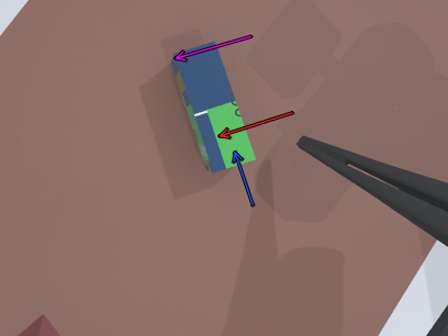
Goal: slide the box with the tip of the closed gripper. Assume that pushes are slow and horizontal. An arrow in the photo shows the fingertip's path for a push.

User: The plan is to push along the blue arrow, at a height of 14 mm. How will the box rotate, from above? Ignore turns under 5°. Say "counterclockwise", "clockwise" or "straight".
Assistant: straight
